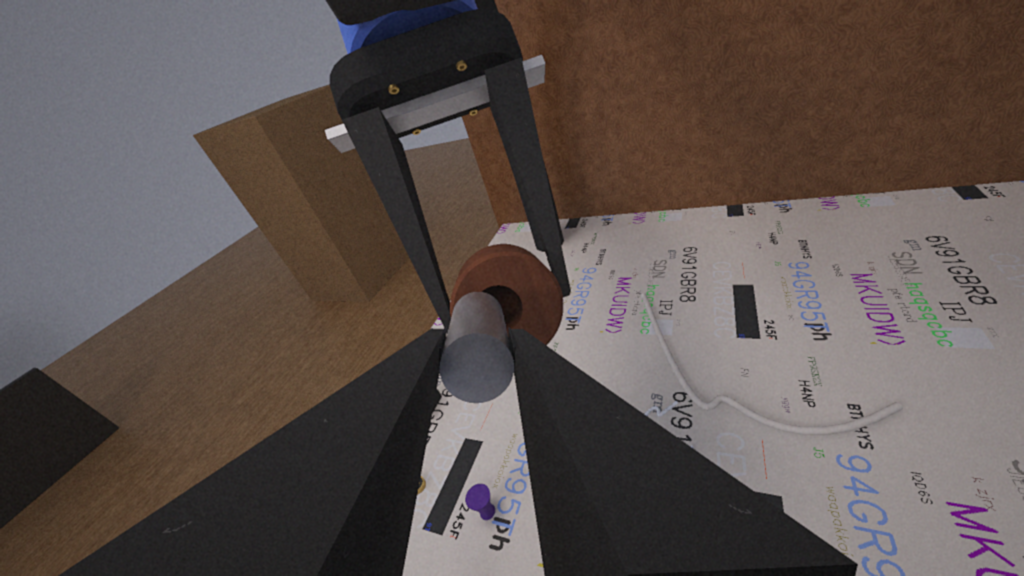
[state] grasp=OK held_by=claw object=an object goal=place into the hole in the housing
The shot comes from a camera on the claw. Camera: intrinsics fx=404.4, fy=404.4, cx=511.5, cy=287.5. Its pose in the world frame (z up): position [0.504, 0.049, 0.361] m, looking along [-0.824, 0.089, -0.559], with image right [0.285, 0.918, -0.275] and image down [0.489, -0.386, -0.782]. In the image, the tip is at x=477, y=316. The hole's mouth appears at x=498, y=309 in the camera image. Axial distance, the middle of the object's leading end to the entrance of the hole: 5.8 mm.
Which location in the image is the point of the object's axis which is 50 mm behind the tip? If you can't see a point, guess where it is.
x=477, y=357
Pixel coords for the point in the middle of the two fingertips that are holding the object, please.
x=477, y=336
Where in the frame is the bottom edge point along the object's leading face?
x=478, y=340
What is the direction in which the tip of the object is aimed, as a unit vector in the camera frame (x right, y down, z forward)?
[-0.08, -0.19, 0.98]
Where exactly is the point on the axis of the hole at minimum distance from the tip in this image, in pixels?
x=498, y=312
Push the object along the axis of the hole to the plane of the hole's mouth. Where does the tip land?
x=478, y=312
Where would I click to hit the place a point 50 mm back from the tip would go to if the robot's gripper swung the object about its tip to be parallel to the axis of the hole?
x=475, y=358
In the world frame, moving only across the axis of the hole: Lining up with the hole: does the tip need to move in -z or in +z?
-z
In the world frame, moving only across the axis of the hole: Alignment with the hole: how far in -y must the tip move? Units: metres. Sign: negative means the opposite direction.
-0.0089
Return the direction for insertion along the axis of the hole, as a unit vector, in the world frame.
[-0.92, 0.10, -0.37]
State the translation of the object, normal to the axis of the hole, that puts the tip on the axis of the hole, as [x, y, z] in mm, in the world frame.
[1.6, 8.9, -1.5]
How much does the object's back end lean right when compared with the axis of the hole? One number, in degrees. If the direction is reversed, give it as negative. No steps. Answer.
1
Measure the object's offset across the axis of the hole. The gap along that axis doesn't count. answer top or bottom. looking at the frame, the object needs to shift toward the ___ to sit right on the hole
top
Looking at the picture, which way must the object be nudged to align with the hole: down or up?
Up
